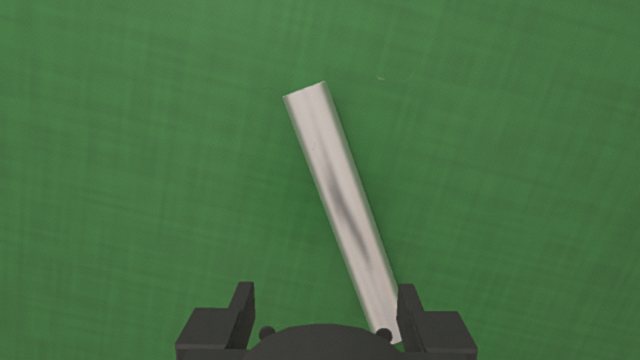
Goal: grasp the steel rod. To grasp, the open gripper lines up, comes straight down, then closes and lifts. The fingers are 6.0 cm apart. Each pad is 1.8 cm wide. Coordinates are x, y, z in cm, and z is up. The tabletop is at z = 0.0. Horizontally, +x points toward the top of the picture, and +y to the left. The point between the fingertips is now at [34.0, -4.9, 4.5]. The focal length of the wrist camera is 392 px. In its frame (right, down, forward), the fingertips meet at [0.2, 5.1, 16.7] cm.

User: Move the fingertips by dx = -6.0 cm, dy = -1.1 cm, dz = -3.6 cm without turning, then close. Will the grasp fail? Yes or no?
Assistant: Yes

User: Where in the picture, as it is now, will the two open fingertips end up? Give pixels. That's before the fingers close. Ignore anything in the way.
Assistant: [292, 357] and [400, 359]

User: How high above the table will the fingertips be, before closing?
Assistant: 0.9 cm
